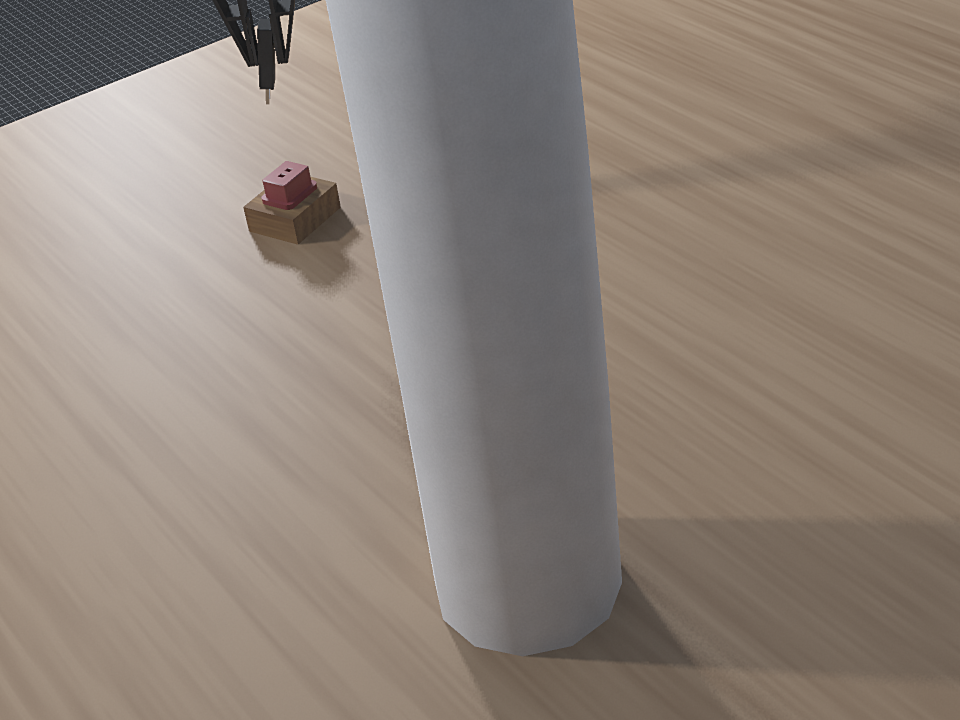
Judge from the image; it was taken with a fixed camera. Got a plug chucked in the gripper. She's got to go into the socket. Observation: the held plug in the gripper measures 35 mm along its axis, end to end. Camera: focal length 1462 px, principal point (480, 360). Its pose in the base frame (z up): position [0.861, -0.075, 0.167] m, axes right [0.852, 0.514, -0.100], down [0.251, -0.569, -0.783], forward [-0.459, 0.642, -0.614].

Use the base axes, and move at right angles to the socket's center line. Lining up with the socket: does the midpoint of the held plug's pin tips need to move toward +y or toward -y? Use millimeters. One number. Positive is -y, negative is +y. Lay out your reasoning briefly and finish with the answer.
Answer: Move to the right ≈ 0.8 mm, along [0.73, 0.68, 0.00]
Move away from the viewer ≈ -0.2 mm, along [-0.68, 0.73, 0.00]
y: 0.8 × 0.68 + -0.2 × 0.73 = 0.4 mm
Answer: -0.4

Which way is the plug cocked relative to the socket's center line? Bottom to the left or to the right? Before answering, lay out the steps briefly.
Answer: Bottom at (268, 100)
30 mm back along its center line: (265, 36)
If it were straight, that would be at (254, 36)
The difference has a component of 11.1 px to the right
At about 2.41 px/mm, that's 11.1 / 2.41 = 4.6 mm
Its tail end leans asin(4.6 / 30) = 9° that way, so its bottom points to the left
Answer: Left

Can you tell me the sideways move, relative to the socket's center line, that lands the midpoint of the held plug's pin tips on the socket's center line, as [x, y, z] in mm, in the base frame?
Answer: [0.7, 0.4, 0.0]

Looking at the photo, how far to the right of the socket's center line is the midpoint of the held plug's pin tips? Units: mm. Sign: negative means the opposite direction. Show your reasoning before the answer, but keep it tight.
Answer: Bottom at (268, 100), socket at (285, 172)
Gap along the axis ≈ 35.9 mm
Pushed straight in, it lands at (283, 172)
Its miss has a component of 1.8 px to the left
Scale that way ≈ 2.26 px/mm
Offset = 1.8 / 2.26 = 0.8 mm
Answer: -0.8

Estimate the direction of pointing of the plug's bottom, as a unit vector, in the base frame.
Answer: [-0.12, -0.09, -0.99]

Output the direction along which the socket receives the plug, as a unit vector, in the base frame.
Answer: [0.00, 0.00, -1.00]

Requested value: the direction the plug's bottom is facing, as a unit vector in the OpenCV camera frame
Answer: [-0.05, 0.80, 0.60]
